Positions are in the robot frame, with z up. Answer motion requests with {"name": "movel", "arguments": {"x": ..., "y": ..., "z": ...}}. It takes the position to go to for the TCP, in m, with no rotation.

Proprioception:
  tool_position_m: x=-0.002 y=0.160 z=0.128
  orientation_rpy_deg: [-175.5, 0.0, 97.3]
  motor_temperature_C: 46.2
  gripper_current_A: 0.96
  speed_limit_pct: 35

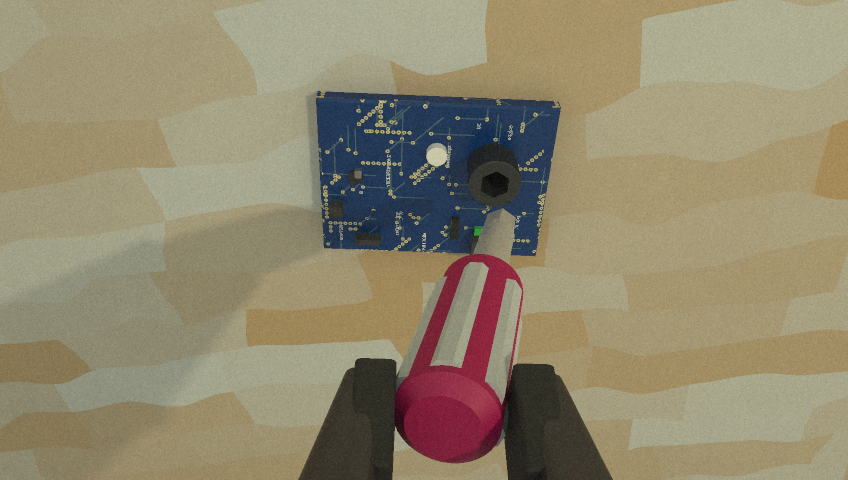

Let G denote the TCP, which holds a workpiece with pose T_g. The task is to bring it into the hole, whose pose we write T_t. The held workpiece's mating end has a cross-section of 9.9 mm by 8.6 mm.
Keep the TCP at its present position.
{"name": "movel", "arguments": {"x": -0.002, "y": 0.160, "z": 0.128}}
